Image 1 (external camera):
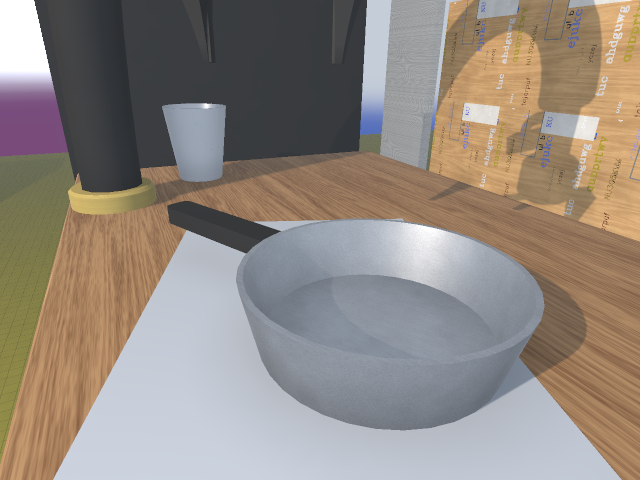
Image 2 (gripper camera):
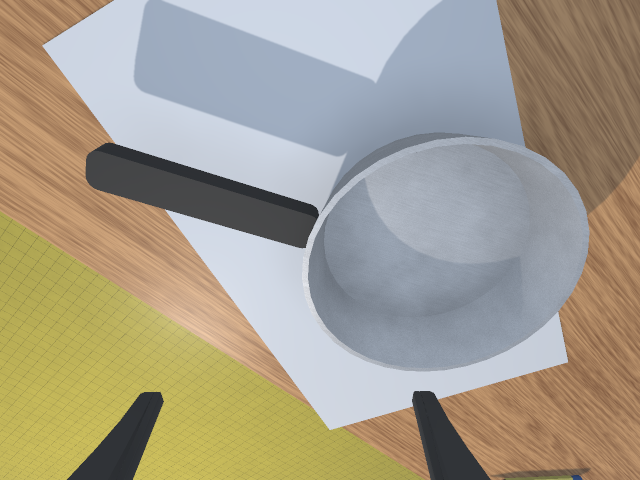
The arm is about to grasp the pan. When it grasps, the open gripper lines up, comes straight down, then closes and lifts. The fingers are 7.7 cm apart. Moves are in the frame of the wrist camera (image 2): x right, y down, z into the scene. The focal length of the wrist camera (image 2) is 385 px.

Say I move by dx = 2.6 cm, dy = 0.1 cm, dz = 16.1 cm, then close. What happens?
It swings in the fingers, since they grip too far from its center of mass.

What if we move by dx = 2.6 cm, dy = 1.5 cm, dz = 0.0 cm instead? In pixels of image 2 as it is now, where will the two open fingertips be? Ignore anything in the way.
(246, 444) and (496, 443)

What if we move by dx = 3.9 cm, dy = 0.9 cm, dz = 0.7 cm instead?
(289, 413) and (525, 413)

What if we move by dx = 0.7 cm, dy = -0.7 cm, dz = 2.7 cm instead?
(211, 348) and (414, 348)

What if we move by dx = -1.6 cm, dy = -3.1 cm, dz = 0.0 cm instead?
(112, 296) and (361, 296)
